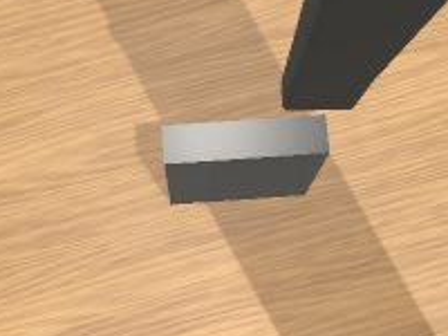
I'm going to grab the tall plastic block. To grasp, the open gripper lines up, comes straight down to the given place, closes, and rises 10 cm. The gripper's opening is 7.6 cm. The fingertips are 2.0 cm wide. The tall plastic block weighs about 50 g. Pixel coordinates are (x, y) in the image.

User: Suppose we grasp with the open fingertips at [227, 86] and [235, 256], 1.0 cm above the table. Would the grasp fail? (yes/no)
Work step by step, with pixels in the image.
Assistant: Way in: clear.
The fingers overlap it by 5.6 cm from their tips.
Width at the pads: 1.4 cm
Once gripped, the pads press on it head-on.
Weight: about 50 g
Center of mass: [240, 164], 0.3 cm horizontally from the middle of where it's gripped
The pads can hold that.
Answer: no
